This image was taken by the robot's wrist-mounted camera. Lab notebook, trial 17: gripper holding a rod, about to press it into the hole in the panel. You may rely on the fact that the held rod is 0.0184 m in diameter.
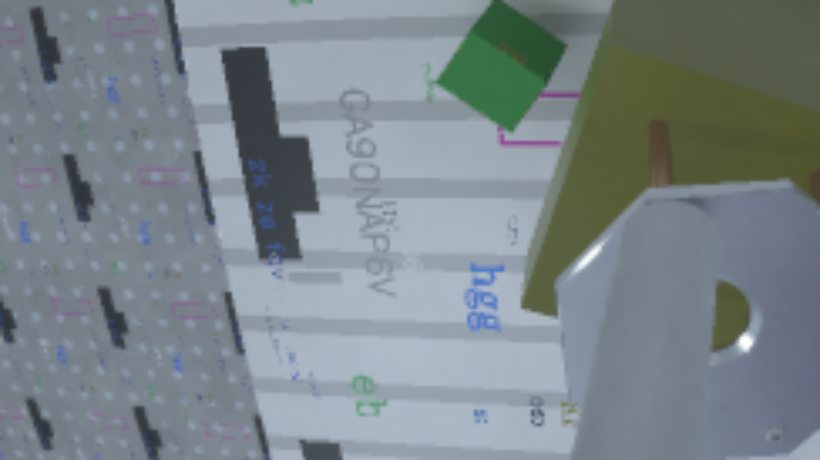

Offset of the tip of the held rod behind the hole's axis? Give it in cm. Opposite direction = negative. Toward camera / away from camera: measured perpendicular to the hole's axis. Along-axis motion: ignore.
-2.51
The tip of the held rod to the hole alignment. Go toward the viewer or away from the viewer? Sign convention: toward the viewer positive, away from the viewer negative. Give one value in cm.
-2.51
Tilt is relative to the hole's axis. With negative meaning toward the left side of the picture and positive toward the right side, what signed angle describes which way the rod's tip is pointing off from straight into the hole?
+7°
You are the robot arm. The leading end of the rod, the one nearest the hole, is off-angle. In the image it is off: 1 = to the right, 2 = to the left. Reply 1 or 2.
1
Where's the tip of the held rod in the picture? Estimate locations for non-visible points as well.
(670, 243)
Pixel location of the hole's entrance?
(706, 321)
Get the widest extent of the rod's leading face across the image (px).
99 px
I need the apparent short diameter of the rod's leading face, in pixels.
84 px
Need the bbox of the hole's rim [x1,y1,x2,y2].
[661, 283, 752, 358]
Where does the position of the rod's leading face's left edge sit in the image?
(621, 245)
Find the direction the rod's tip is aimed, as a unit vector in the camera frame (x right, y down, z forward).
[0.12, -0.55, 0.82]
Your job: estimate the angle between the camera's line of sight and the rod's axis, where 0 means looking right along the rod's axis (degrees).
31°
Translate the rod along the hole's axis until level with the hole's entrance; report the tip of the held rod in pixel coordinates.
(668, 217)
